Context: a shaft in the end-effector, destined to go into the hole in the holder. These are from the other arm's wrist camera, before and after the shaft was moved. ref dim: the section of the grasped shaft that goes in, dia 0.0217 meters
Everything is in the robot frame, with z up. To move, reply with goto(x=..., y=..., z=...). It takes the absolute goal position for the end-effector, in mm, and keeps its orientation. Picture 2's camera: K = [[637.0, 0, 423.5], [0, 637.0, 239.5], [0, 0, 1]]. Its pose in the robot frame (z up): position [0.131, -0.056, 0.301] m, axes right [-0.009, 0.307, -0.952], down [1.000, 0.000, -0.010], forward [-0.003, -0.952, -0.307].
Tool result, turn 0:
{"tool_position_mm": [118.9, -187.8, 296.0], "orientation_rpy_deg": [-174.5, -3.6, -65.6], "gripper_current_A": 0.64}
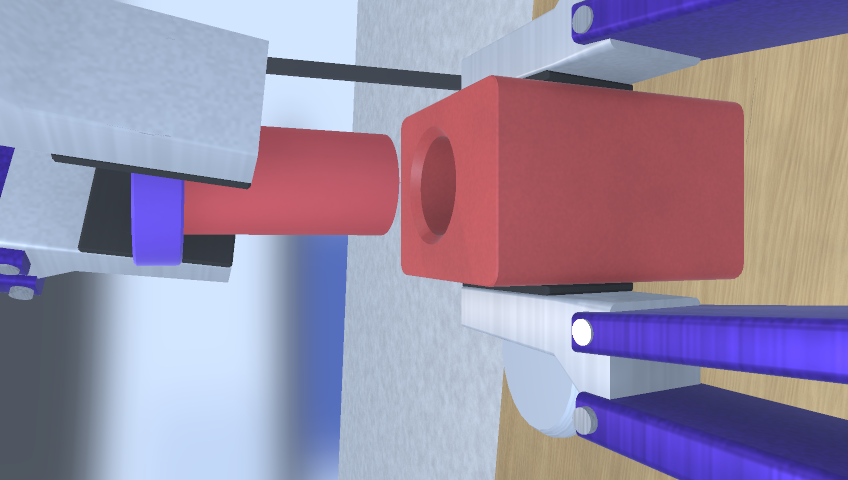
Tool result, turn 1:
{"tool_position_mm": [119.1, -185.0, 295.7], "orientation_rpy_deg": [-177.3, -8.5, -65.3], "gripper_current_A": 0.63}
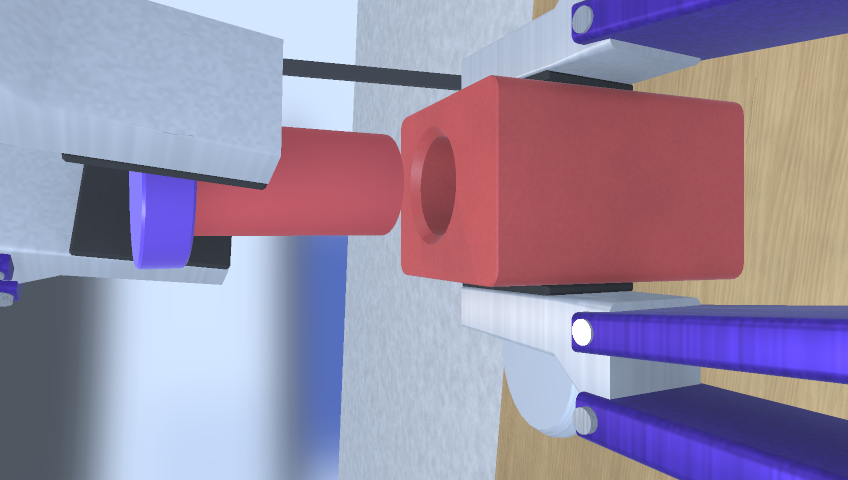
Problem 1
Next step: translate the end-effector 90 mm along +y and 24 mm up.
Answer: goto(x=119.1, y=-95.0, z=319.7)
